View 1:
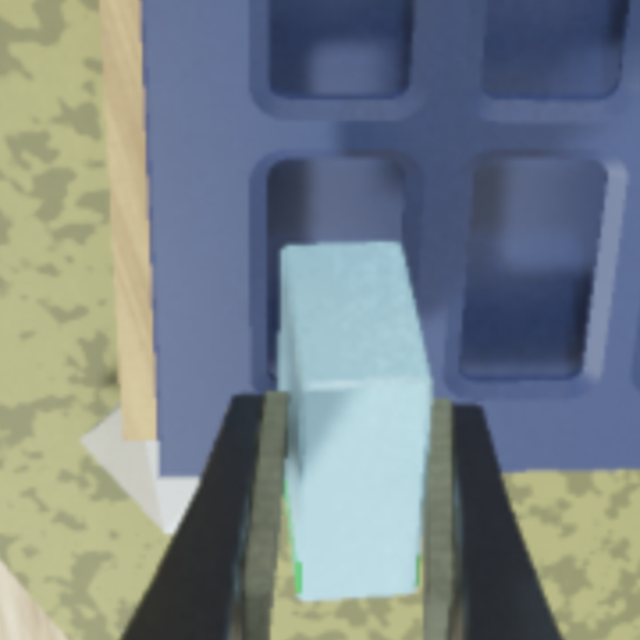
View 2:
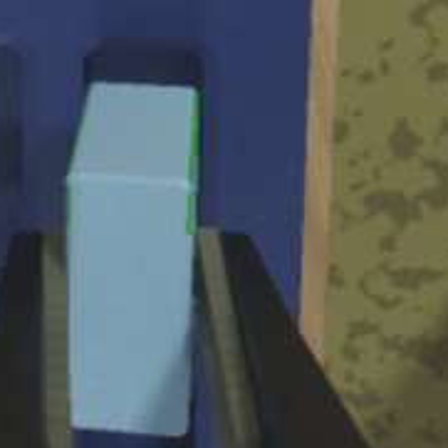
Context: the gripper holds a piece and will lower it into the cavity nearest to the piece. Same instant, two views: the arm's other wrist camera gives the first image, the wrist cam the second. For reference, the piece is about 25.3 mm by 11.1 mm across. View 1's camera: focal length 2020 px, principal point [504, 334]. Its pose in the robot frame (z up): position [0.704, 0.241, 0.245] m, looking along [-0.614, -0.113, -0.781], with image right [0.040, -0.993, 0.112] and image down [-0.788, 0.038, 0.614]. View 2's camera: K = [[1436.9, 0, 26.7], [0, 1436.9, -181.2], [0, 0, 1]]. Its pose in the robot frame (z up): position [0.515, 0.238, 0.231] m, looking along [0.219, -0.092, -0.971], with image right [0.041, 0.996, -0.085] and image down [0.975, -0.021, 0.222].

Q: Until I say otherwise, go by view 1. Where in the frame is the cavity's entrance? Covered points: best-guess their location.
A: [334, 282]

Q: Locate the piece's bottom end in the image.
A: [338, 350]

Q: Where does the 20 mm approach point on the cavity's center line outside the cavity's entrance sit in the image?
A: [344, 414]

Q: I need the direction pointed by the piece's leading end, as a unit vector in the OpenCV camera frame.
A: [-0.17, -0.61, 0.77]

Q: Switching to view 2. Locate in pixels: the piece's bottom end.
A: [141, 198]

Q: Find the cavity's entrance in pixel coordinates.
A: [141, 169]

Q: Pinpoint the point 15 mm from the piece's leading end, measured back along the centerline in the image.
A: [131, 276]

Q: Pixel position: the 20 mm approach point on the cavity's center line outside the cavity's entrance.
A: [140, 265]

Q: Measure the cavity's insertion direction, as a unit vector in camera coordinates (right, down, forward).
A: [0.09, -0.22, 0.97]

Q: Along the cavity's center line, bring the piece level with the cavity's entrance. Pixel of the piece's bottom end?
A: [142, 158]

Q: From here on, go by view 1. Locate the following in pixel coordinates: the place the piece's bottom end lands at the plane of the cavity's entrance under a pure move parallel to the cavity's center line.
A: [333, 292]

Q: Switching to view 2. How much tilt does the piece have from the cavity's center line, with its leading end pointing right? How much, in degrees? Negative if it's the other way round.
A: 3

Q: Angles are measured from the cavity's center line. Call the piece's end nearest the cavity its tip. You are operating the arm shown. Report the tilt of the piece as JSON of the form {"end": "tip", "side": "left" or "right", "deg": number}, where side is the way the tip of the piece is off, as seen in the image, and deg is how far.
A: {"end": "tip", "side": "right", "deg": 3}

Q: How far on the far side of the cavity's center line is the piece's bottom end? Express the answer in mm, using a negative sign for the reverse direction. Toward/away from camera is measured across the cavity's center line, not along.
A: -1.3

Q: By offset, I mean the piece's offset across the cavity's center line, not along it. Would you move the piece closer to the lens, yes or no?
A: No

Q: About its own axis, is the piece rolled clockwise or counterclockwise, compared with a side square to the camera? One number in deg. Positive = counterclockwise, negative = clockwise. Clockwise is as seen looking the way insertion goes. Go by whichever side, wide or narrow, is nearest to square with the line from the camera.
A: 6

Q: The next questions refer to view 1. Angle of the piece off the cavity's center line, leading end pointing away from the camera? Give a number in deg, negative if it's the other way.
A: 0
